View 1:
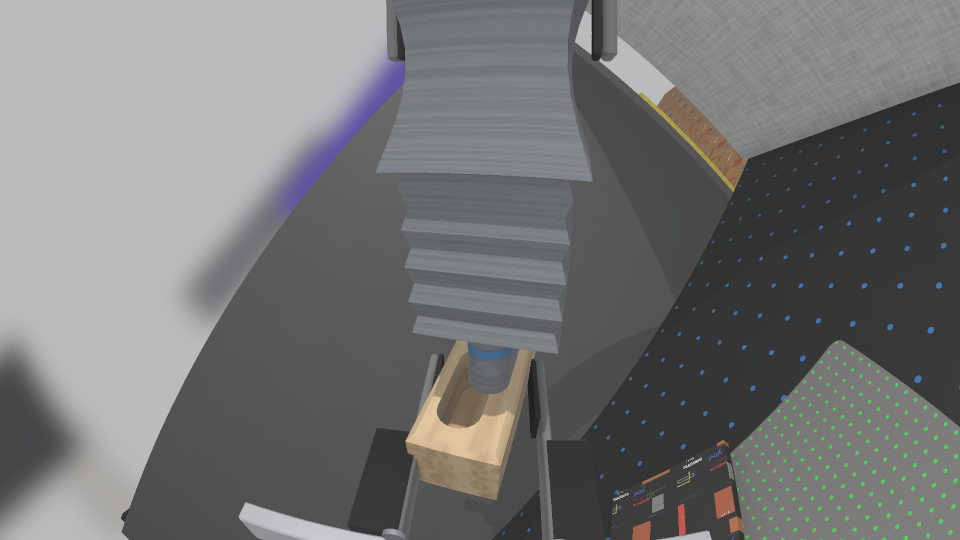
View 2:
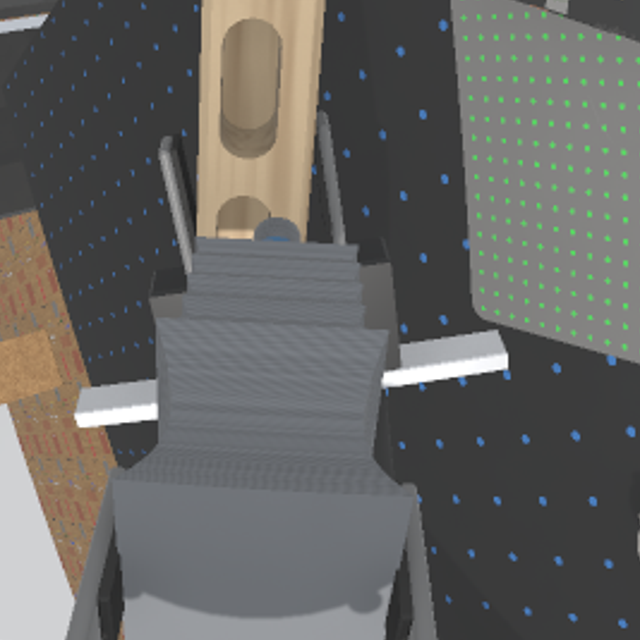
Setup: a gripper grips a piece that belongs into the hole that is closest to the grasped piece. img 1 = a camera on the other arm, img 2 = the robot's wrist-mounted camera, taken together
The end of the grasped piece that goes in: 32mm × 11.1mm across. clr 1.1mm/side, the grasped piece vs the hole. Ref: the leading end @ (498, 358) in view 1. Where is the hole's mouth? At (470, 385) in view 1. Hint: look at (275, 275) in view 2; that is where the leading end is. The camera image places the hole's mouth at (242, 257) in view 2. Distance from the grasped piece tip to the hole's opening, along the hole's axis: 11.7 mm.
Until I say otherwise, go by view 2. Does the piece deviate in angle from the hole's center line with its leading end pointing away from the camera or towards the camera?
away

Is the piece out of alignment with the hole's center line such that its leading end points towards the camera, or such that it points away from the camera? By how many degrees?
3.5° away

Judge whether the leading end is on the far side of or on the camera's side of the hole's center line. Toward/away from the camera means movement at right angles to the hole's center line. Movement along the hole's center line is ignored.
camera's side

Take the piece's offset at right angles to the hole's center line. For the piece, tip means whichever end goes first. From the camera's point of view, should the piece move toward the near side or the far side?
Toward the far side.

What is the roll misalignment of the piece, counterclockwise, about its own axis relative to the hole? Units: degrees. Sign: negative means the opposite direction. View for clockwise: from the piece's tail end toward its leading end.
0.7

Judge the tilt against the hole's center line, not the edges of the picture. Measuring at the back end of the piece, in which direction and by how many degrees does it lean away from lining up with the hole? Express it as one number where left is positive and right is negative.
+2.7°

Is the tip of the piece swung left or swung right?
It's swung right.

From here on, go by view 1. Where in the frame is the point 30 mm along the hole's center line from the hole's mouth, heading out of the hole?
(470, 306)

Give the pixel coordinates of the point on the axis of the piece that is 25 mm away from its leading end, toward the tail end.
(499, 281)

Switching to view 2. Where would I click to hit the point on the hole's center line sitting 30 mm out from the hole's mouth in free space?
(240, 325)

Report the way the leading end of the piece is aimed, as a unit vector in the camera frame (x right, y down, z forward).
[0.06, -0.46, 0.88]

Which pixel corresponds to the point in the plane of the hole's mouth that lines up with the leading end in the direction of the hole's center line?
(274, 251)

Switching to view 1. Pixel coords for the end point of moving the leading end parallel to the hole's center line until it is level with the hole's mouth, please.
(496, 385)
